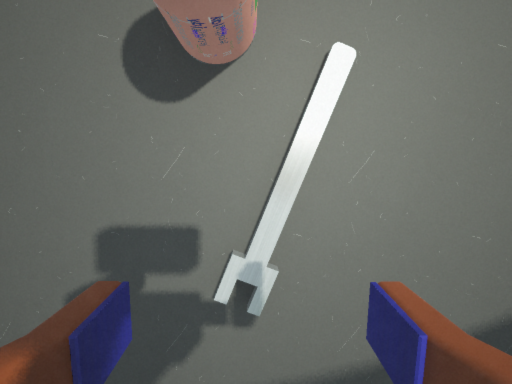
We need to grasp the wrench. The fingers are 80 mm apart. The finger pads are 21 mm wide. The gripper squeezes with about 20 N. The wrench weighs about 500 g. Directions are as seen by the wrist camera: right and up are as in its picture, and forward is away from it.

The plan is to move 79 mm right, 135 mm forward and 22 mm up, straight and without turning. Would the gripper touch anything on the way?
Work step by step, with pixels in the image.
Path of the gripper's tip: (250, 310) to (349, 214)
Height above the table: 158 mm to 22 mm
Nothing is in the way.
Answer: No

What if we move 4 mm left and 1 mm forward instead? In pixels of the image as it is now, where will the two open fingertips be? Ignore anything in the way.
(120, 309) and (355, 309)

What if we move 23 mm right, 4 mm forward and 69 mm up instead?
(201, 108) and (426, 111)

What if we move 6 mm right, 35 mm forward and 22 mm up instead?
(178, 230) and (350, 231)

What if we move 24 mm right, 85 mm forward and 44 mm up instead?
(228, 185) and (352, 186)

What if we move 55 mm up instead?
(131, 146) and (367, 149)

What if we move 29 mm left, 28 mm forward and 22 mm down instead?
(93, 332) and (275, 332)

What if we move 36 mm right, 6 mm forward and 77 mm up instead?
(239, 87) and (459, 90)
